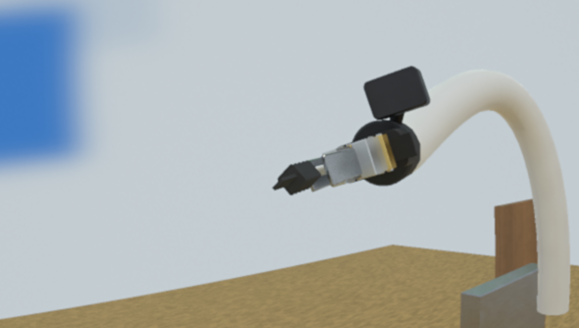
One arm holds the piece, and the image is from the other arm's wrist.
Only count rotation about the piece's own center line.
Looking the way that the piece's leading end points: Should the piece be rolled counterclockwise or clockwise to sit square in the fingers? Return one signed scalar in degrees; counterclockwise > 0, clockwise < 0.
+26
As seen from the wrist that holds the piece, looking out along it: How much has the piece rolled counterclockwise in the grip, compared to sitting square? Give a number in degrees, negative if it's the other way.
-26
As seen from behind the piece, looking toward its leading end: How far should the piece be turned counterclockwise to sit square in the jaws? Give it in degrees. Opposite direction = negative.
+26
